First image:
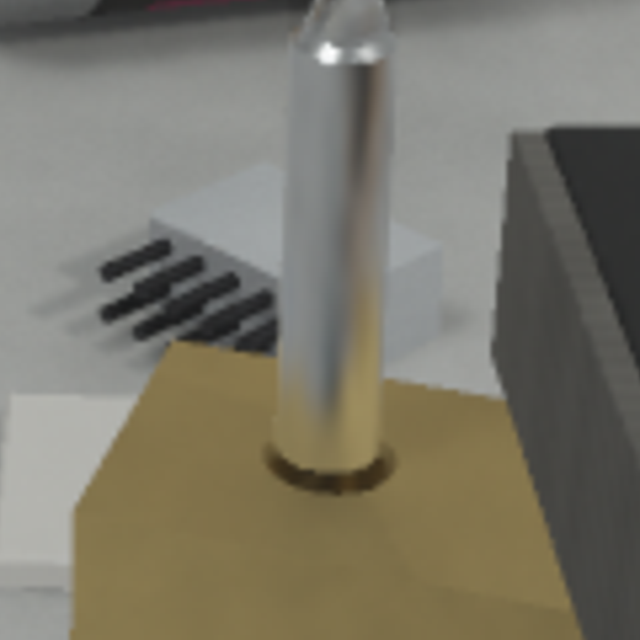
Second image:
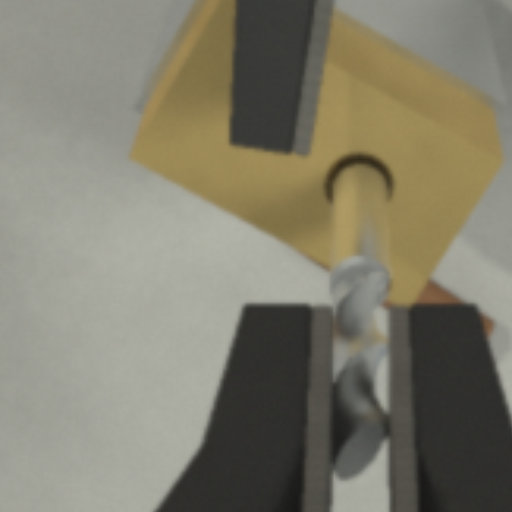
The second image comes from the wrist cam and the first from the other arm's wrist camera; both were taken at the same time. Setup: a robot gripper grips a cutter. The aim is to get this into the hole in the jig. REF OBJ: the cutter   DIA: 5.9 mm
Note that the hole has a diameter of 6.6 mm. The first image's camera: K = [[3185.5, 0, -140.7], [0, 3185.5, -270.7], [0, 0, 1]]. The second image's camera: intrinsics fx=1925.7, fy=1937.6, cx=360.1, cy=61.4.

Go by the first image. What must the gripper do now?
It's lined up and straight, so slide it straight in.
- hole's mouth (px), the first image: (329, 458)
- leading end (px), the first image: (326, 453)
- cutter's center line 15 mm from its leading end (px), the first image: (336, 219)
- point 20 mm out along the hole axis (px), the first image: (342, 143)
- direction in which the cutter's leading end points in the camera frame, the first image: [0.01, 0.95, 0.32]
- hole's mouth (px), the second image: (359, 185)
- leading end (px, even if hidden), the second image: (360, 188)
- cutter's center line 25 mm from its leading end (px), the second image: (359, 280)
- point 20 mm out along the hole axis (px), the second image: (358, 257)
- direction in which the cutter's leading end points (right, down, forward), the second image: [0.00, -0.29, 0.96]
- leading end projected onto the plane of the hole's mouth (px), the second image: (360, 188)
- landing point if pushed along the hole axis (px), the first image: (326, 455)
